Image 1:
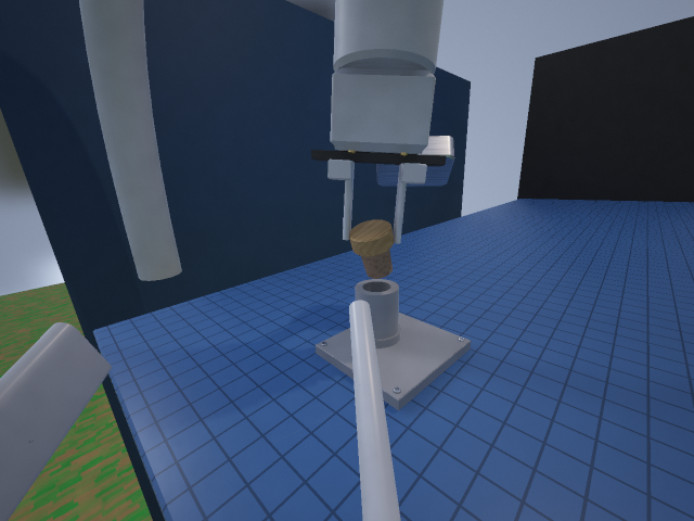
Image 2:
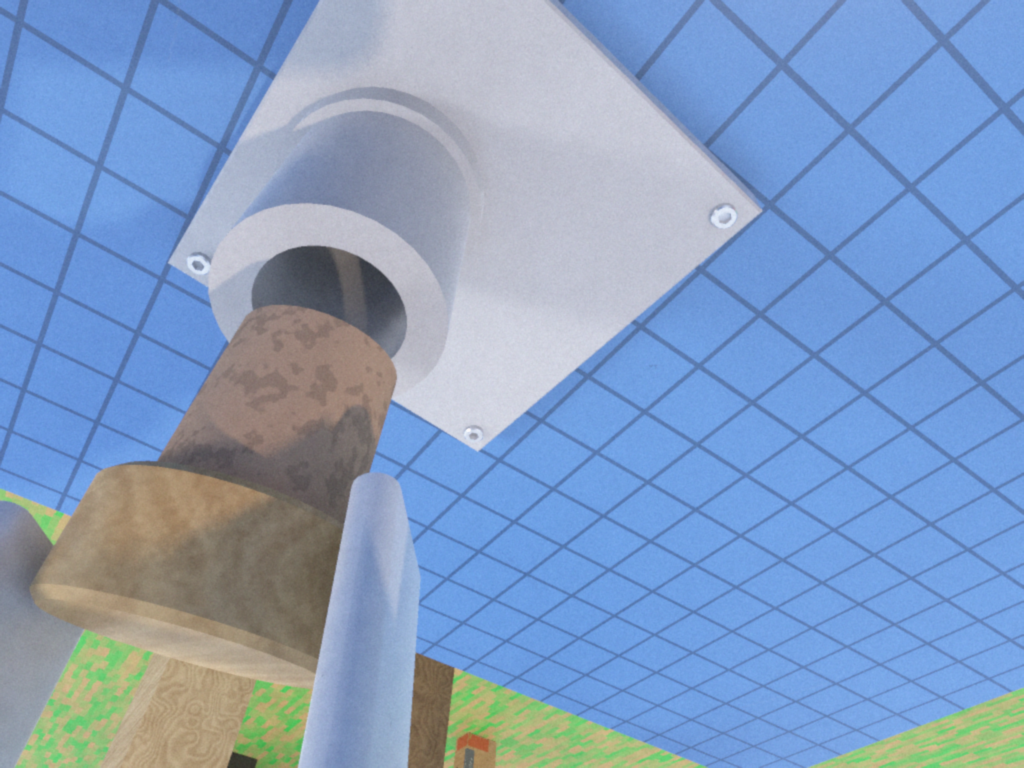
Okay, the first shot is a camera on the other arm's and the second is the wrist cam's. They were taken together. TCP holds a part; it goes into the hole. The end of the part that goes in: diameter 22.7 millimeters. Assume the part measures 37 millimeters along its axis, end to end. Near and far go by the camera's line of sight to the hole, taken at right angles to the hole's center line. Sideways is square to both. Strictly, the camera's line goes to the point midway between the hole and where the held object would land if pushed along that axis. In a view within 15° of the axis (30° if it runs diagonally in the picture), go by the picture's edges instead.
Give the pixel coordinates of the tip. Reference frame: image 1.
[379, 270]
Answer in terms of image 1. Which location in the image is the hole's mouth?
[376, 286]
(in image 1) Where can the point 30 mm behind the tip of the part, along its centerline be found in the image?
[371, 238]
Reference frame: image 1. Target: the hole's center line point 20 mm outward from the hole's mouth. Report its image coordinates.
[376, 262]
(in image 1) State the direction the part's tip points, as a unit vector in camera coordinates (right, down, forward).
[0.24, 0.80, 0.54]
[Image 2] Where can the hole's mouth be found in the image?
[329, 315]
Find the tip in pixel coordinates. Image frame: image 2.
[319, 357]
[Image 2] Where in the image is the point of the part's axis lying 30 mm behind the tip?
[221, 578]
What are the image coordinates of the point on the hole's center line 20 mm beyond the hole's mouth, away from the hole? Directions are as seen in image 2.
[290, 403]
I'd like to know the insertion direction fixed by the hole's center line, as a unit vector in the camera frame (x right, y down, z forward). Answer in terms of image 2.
[0.04, -0.64, 0.77]
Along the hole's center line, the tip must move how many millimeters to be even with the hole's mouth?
12.9 mm
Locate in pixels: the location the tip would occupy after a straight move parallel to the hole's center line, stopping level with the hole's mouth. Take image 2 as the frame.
[342, 304]
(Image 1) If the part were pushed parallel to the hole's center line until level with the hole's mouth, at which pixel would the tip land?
[379, 285]
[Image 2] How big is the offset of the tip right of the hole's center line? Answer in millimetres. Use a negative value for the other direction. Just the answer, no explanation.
1.1
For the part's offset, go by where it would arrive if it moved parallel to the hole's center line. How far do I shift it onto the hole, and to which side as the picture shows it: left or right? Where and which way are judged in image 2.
1.1 mm to the left
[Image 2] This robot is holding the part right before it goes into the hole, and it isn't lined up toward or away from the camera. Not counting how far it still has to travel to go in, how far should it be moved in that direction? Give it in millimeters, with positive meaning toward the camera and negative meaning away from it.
-2.8 mm
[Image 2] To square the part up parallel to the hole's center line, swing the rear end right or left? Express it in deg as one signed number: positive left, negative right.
0
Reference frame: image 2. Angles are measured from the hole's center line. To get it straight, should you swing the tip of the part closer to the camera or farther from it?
farther
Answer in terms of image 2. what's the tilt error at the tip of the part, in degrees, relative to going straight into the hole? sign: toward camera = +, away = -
+20°
